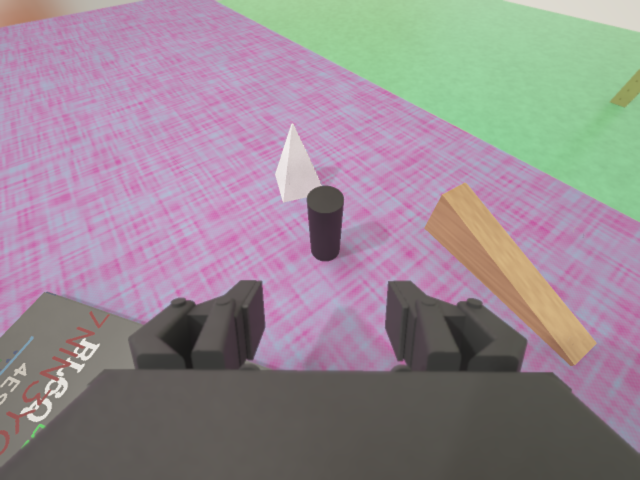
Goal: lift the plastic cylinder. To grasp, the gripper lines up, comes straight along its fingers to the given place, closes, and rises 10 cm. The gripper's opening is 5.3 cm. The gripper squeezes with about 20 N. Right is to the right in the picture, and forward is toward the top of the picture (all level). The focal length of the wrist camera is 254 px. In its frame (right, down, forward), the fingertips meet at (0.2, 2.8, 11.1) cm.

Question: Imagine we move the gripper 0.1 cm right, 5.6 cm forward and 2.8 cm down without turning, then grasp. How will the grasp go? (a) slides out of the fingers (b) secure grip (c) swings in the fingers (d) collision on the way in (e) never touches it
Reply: b
